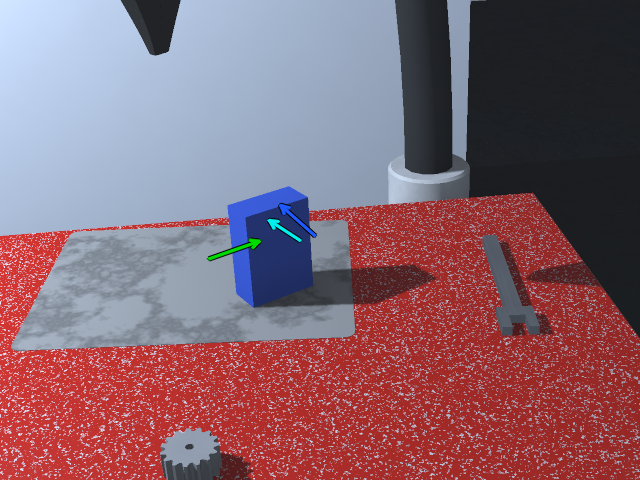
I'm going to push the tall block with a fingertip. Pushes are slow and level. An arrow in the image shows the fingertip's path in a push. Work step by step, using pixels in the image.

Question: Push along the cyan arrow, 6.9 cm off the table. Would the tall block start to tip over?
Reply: Center of mass: [271, 246]
Path: [299, 240] to [269, 220]
The push is 6.9 cm up, and the edge of the base is 1.5 cm past the center of mass.
Tipping takes table friction over about 0.2, and most tables have more.
Answer: Yes.
